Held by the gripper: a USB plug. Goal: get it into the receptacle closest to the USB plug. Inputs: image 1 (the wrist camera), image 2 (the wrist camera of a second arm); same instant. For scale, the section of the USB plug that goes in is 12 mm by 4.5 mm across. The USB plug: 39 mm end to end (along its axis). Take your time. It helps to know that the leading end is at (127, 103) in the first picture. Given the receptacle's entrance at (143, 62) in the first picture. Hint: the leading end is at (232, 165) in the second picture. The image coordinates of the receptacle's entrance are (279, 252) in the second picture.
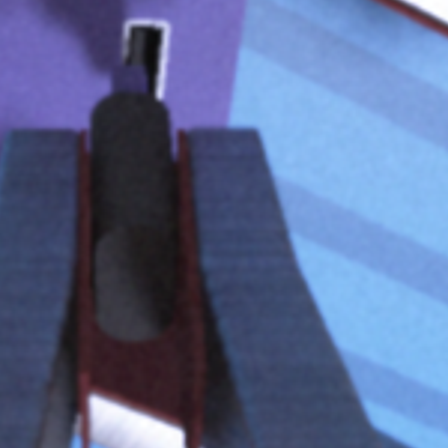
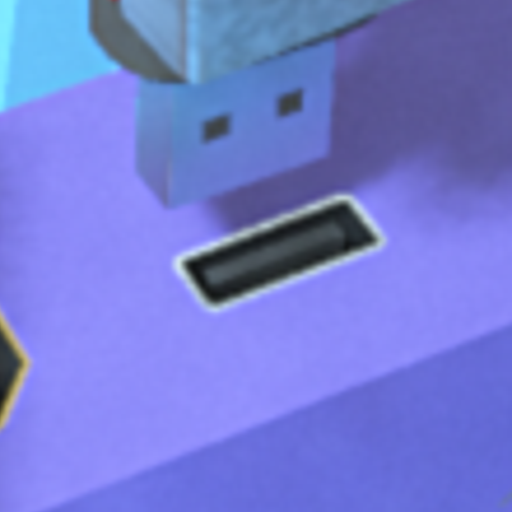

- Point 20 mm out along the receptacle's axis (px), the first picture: (148, 154)
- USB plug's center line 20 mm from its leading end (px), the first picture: (131, 189)
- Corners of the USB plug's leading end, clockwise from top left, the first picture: (110, 64), (144, 63), (143, 141), (110, 141)
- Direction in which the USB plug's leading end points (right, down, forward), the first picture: [0.02, -0.57, 0.82]
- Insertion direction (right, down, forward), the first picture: [0.01, -0.64, 0.77]
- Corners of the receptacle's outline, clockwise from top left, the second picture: (177, 261), (346, 198), (381, 243), (211, 308)
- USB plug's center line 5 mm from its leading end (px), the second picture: (234, 104)
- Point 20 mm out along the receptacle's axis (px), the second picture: (267, 15)
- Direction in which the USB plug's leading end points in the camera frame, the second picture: [-0.01, 0.78, 0.62]
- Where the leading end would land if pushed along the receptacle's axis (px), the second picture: (237, 242)
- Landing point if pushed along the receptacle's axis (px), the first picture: (126, 73)

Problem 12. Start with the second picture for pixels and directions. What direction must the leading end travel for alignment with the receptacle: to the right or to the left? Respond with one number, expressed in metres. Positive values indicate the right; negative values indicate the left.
+0.003

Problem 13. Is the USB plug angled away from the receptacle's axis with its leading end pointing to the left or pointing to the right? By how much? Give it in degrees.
5° left

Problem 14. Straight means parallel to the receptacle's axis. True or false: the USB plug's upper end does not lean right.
false

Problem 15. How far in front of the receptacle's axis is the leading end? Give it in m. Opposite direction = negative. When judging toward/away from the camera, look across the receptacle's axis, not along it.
-0.001

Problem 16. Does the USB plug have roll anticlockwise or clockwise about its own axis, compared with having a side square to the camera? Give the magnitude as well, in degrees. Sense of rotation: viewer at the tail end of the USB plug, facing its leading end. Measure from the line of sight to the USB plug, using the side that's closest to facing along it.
32° anticlockwise

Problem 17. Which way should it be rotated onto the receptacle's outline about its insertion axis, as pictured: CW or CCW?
CW

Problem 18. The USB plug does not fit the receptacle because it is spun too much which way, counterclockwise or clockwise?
counterclockwise

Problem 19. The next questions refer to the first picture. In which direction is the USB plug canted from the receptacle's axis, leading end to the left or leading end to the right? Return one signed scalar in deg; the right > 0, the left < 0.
0
